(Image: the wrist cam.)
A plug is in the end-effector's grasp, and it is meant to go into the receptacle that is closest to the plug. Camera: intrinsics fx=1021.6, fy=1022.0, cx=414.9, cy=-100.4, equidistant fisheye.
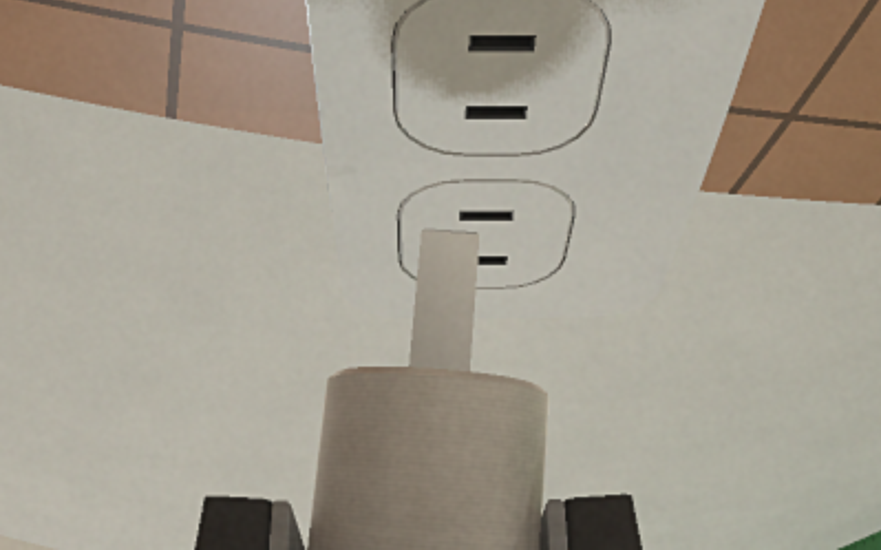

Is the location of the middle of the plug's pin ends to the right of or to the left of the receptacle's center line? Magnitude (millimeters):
6 mm left

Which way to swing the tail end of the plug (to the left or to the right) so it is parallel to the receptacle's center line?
right

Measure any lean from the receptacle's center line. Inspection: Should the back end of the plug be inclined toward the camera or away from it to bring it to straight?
The back end should be inclined 14° toward the camera.

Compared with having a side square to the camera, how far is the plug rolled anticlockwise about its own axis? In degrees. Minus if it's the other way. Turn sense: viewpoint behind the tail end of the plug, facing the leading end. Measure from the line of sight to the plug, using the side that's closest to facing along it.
0

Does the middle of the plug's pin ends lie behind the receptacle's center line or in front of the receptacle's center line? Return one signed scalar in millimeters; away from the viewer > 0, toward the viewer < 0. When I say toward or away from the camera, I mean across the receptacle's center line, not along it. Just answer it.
+10
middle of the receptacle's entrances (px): x=499, y=79
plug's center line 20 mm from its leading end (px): x=435, y=417
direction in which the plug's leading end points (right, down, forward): [0.09, -0.81, 0.58]
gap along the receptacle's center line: 17 mm
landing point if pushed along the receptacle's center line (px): x=449, y=131
